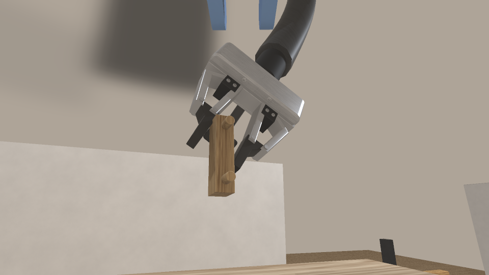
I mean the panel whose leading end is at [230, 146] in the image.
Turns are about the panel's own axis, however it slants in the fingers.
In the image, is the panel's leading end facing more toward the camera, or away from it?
Toward

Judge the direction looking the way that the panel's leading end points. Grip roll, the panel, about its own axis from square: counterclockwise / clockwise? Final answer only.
Clockwise

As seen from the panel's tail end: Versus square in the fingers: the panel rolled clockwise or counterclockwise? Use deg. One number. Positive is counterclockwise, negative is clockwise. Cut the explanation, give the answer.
-31

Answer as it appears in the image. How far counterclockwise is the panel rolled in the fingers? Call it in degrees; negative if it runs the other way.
31

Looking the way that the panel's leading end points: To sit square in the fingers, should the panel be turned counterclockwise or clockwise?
Counterclockwise
